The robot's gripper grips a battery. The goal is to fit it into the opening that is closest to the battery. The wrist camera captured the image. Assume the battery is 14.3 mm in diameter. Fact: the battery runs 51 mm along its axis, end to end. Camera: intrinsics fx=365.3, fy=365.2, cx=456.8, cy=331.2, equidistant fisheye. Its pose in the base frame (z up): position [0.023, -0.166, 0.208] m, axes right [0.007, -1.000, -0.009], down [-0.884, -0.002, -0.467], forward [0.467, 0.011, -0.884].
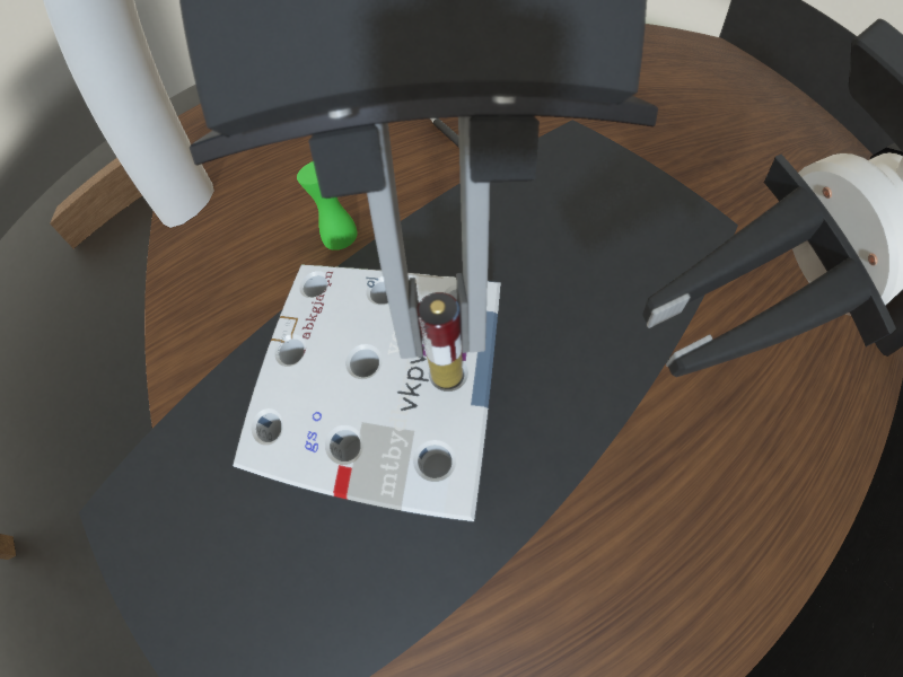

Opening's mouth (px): (448, 372)
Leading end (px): (446, 373)
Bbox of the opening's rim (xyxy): [432, 358, 464, 388]
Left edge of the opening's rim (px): (432, 374)
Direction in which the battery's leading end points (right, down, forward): [0.03, 0.53, 0.85]
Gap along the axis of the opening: 2.9 mm
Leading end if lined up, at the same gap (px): (448, 370)
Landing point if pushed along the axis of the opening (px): (447, 375)
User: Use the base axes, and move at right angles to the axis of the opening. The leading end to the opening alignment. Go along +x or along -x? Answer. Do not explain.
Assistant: +x
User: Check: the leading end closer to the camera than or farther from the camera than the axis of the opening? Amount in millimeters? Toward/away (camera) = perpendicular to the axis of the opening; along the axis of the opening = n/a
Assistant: 1.3 mm closer
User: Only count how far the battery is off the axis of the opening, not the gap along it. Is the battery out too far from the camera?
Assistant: No
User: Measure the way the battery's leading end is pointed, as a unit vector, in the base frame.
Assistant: [-0.07, -0.03, -1.00]
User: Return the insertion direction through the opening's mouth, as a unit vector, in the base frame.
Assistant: [0.00, 0.00, -1.00]
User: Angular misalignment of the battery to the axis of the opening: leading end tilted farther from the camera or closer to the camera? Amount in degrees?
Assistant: 4° closer
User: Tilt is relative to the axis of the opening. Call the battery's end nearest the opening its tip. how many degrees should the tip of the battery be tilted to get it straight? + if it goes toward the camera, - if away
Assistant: -4°
